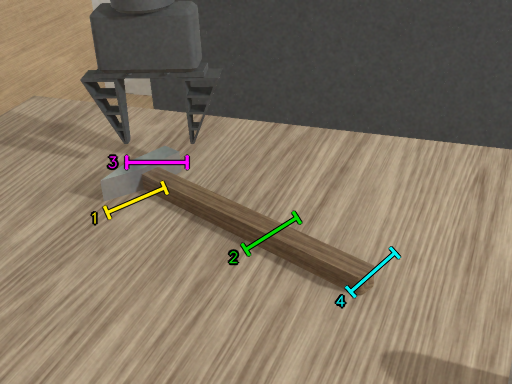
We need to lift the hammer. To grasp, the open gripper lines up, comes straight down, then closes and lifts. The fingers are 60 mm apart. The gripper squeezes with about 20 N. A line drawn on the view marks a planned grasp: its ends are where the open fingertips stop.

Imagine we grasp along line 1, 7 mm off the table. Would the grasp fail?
Yes.
